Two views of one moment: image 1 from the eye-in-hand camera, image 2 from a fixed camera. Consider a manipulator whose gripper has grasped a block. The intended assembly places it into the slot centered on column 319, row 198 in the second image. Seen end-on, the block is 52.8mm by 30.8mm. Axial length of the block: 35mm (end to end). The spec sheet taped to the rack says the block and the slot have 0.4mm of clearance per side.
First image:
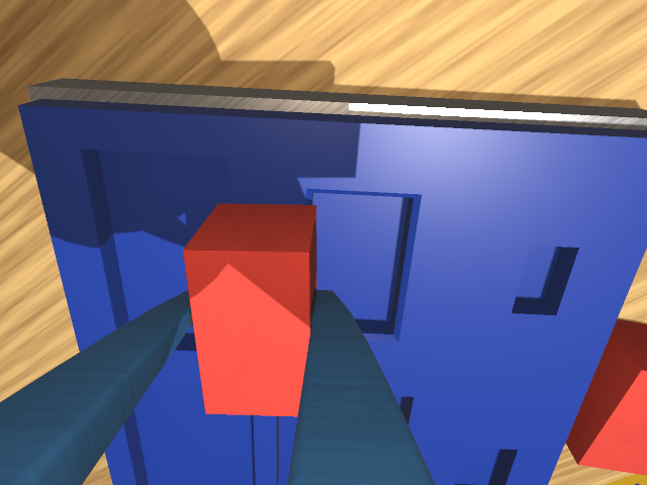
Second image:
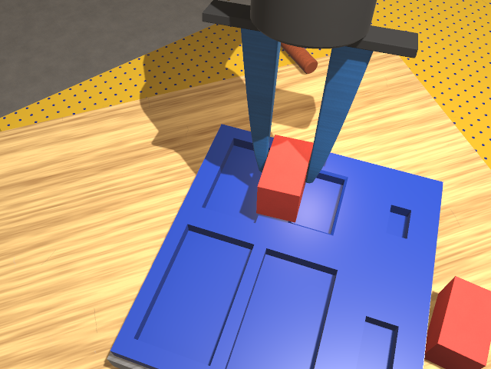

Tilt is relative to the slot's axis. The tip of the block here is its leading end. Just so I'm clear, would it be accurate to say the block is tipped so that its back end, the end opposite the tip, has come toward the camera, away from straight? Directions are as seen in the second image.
No
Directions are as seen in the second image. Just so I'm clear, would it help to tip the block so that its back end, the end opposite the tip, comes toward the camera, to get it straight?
Yes
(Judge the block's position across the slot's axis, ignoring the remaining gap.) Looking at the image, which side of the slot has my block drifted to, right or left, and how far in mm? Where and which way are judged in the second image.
Left, 28.8 mm
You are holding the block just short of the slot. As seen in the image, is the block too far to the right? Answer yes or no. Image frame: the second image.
No
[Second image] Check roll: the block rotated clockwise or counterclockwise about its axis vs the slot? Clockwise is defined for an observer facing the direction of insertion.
counterclockwise
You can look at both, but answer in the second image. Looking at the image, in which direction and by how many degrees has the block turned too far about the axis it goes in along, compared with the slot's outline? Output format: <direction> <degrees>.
counterclockwise 3
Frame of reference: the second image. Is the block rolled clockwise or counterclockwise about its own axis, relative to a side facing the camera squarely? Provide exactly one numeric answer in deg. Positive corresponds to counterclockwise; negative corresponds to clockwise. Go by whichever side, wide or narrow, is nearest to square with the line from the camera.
-8
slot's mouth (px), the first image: [356, 272]
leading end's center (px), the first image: [271, 278]
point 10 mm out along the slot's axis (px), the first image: [358, 288]
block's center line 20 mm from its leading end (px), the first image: [261, 311]
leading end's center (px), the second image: [283, 191]
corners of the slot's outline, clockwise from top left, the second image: [307, 168], [345, 178], [331, 232], [290, 221]
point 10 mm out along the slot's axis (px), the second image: [320, 192]
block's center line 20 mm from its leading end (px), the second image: [285, 175]
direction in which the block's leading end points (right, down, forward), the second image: [0.00, 0.60, 0.80]
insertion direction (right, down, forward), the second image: [-0.01, 0.57, 0.82]
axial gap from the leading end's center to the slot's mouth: 1.5 mm
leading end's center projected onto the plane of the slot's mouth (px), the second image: [283, 192]
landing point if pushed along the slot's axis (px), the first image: [271, 276]
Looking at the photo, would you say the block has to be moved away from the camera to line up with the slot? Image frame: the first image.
No
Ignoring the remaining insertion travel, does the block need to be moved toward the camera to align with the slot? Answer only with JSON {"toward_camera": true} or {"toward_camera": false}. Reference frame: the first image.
{"toward_camera": true}
